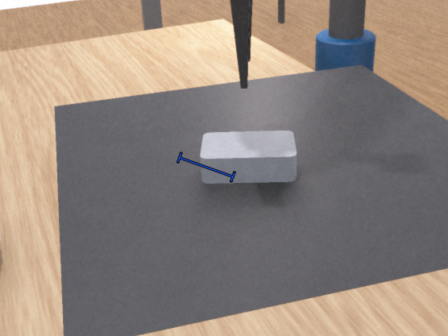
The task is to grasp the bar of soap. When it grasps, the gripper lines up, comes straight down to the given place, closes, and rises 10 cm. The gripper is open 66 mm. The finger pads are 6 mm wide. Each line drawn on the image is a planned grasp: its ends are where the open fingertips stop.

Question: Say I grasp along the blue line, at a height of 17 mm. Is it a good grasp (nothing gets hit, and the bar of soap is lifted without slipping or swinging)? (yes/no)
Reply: no
